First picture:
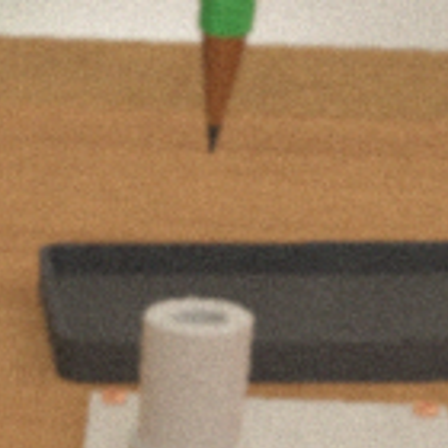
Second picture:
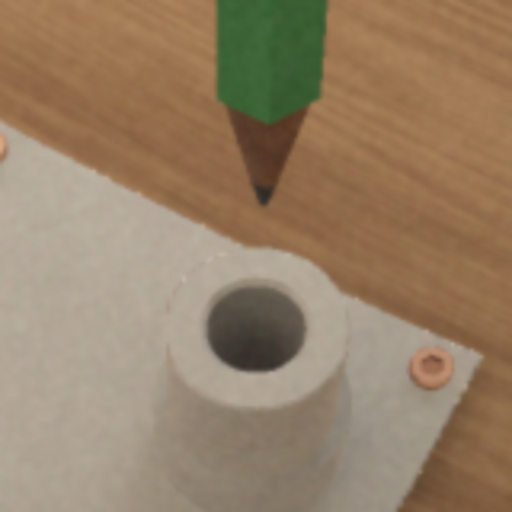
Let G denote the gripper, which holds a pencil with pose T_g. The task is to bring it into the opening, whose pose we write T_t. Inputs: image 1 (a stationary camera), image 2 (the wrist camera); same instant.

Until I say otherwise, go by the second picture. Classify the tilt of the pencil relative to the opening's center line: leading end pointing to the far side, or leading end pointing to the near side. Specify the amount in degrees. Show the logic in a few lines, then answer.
Leading end at [263, 201]
30 mm back along its center line: [269, 29]
If it were straight, that would be at [271, 46]
The difference has a component of 17.0 px to the far side
At about 9.32 px/mm, that's 17.0 / 9.32 = 1.8 mm
Its tail end leans asin(1.8 / 30) = 3° that way, so its leading end points to the near side
Final answer: 3° to the near side
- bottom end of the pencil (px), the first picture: [211, 152]
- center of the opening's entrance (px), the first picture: [198, 315]
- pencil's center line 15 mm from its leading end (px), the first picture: [220, 73]
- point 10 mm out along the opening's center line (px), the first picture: [202, 266]
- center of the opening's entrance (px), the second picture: [256, 326]
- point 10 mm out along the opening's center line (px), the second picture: [258, 292]
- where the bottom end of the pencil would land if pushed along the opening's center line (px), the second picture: [256, 325]
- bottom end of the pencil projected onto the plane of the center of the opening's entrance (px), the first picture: [198, 315]
